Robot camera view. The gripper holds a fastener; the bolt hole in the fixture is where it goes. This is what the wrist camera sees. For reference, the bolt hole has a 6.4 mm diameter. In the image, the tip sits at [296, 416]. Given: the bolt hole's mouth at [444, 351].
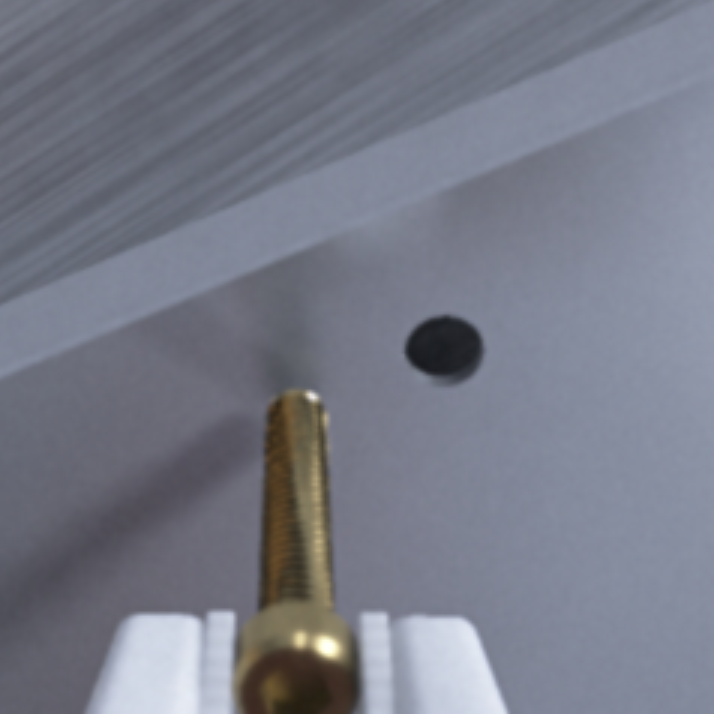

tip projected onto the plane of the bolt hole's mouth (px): [295, 399]
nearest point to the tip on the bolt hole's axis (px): [448, 367]
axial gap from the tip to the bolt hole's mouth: 2.5 mm

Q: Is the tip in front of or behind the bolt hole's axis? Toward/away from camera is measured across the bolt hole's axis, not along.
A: behind

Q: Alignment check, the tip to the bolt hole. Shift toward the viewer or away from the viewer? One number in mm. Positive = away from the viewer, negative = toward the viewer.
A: -2.4
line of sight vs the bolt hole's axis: 30.5°

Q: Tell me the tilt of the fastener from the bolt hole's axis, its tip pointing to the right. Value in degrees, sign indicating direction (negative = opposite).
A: +1.4

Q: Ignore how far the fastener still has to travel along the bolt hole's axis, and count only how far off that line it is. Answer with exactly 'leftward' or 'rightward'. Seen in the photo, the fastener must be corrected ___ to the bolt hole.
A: rightward

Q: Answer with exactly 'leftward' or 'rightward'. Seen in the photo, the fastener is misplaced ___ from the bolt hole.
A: leftward
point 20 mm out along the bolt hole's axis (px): [480, 503]

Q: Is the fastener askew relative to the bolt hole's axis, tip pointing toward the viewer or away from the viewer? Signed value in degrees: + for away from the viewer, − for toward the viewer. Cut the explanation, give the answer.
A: +1.0
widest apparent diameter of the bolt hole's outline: 80 px
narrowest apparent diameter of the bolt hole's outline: 71 px
